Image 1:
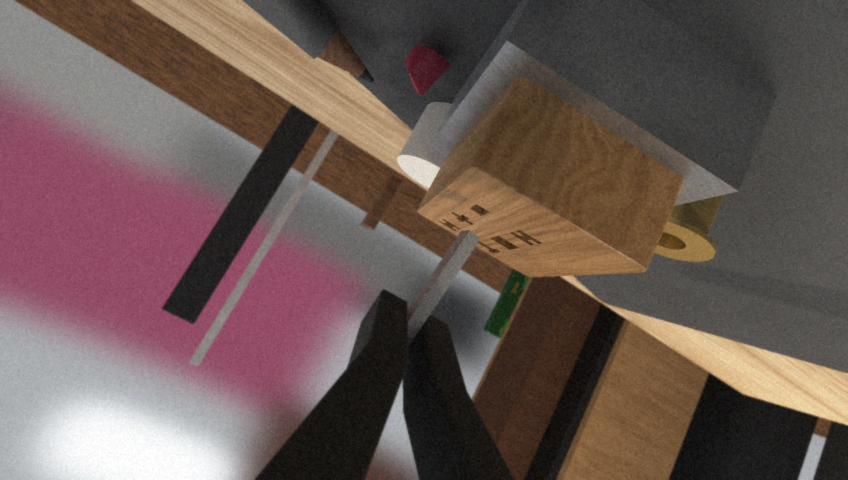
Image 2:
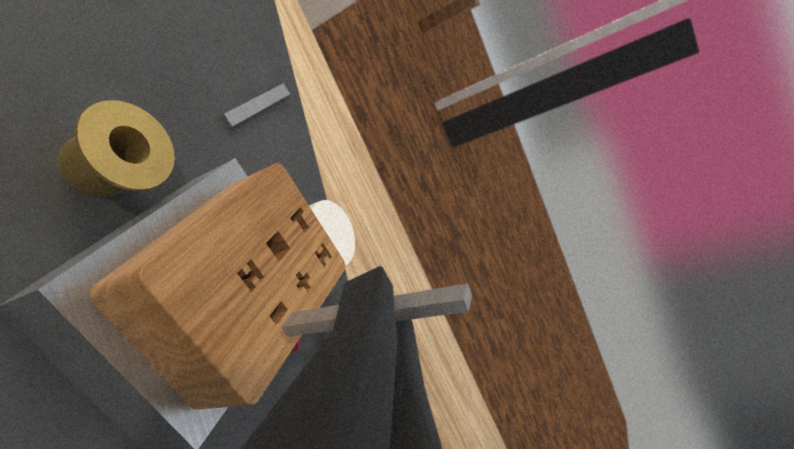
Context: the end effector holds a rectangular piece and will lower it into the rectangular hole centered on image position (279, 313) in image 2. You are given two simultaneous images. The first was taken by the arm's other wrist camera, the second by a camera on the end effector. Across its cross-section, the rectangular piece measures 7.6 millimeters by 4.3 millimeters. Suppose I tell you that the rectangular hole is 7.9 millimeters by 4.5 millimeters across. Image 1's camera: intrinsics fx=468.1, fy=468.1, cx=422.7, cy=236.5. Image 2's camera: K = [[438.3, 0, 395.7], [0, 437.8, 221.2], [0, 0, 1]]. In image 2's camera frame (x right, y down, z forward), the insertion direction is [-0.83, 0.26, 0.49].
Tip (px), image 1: x=470, y=234
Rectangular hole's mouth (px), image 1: x=478, y=210
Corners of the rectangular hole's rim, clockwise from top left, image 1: x=468, y=208, x=476, y=204, x=489, y=212, x=480, y=215
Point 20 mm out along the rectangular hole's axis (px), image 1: x=449, y=267
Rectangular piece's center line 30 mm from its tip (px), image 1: x=412, y=321
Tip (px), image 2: x=289, y=324
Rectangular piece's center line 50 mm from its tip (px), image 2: x=429, y=303
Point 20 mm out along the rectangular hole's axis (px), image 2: x=321, y=303
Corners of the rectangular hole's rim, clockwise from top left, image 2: x=281, y=300, x=288, y=310, x=277, y=325, x=269, y=315
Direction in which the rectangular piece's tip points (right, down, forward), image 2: [-0.89, 0.21, 0.39]
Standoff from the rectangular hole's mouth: 0.0098 m
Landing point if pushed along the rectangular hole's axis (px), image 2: x=269, y=328
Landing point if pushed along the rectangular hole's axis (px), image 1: x=485, y=205
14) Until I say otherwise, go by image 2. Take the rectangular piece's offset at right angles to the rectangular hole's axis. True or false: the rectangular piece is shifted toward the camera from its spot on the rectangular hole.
True
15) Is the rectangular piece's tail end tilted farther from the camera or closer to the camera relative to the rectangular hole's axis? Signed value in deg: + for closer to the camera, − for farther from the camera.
-6.3
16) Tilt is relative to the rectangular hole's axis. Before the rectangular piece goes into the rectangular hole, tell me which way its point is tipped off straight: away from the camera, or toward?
Toward
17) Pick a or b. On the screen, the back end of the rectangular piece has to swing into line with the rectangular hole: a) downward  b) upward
b
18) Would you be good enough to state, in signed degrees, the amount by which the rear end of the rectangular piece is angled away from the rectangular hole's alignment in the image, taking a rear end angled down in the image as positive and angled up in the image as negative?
+2.7°
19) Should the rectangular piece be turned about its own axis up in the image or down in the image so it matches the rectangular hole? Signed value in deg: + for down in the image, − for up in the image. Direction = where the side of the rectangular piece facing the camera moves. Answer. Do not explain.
+4.1
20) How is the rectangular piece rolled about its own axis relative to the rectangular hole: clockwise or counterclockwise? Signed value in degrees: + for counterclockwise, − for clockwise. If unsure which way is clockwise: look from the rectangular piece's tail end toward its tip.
-4.1
